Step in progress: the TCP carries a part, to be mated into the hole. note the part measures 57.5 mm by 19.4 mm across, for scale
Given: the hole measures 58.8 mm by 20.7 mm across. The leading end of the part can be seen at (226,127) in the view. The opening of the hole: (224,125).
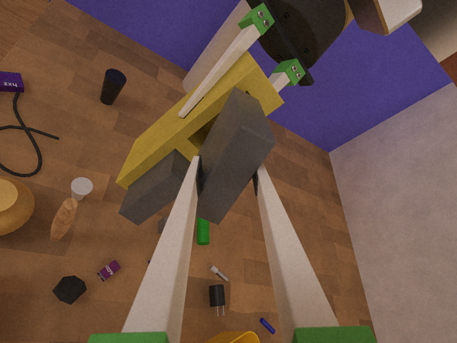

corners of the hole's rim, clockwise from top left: (187,138), (247,90), (263,111), (204,155)
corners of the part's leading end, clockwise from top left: (234,87), (256,100), (219,161), (199,152)
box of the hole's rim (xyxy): [187, 90, 263, 155]
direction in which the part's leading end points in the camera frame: [-0.02, -0.53, 0.85]
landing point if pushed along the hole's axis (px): (225,122)
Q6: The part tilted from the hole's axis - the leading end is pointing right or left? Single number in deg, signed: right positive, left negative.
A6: 2.8
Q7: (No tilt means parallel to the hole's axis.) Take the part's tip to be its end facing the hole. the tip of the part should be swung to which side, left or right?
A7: left
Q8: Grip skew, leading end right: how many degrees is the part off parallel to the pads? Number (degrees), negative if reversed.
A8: 0.0
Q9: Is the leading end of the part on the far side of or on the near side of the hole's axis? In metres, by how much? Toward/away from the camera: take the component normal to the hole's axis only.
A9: 0.0024 m to the near side
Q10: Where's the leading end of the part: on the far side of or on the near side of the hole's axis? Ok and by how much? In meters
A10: 0.0024 m to the near side
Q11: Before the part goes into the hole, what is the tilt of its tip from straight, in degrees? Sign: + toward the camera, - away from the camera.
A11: -3.4°
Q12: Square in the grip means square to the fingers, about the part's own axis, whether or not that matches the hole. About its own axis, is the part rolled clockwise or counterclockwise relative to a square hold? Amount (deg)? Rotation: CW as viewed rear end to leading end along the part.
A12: 29.7 deg clockwise
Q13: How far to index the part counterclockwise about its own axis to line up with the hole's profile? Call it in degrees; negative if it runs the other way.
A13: -22.4
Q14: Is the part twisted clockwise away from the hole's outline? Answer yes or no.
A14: No
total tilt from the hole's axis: 4.4 deg
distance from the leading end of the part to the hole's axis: 0.0027 m
